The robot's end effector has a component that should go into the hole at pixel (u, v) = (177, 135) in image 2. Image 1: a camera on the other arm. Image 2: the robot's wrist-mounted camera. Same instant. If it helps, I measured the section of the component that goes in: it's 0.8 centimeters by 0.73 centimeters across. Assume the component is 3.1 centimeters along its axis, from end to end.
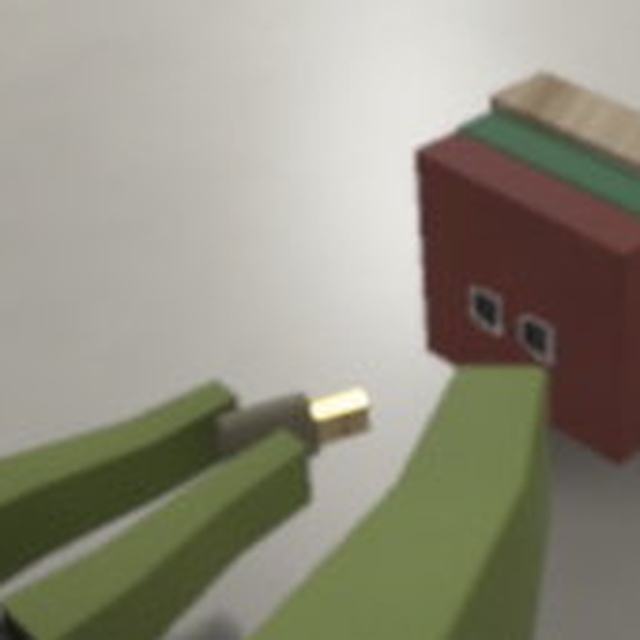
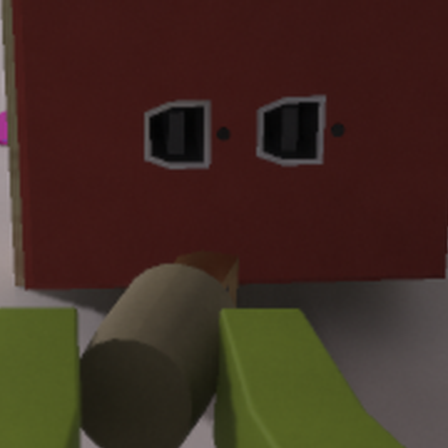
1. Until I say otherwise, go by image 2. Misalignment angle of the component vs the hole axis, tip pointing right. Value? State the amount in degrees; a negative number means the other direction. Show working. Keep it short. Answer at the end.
Tip at (207, 281)
30 mm back along its center line: (133, 398)
If it were straight, that would be at (241, 402)
The difference has a component of 103.0 px left
At about 10.1 px/mm, that's 103.0 / 10.1 = 10.2 mm
Its rear end leans asin(10.2 / 30) = 20° that way, so its tip points right
Answer: +20
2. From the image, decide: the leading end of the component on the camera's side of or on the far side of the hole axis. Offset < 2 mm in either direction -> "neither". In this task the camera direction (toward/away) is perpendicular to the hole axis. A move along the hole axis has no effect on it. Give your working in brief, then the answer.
Image 2: tip at (207, 281), hole at (177, 135)
Image 1: tip at (363, 407), hole at (485, 309)
Let g be the gap along the axis, d the offset away from image 2's camera, and s the offset to the right in image 2
s ≈ -1.4 mm
In image 2 it looks 17.8 mm out along the axis: 0.31 g + 0.95 d + 0.01 s = 17.8
In image 1 it looks 33.7 mm out along the axis: 0.83 g + 0.27 d - 0.49 s = 33.7
Solving: g = 37.7 mm, d = 6.5 mm
Answer: far side
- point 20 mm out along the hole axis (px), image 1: (421, 346)
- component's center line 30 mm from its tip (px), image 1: (229, 447)
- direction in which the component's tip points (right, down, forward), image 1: [0.89, -0.26, 0.38]
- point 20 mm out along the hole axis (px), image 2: (190, 180)
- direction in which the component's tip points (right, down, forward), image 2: [0.39, -0.37, 0.84]
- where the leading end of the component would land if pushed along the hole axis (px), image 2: (179, 178)
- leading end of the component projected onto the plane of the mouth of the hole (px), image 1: (487, 333)
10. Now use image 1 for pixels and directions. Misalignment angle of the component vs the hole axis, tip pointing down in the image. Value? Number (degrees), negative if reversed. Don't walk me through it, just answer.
+14
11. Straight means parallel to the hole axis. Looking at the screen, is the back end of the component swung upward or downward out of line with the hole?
upward
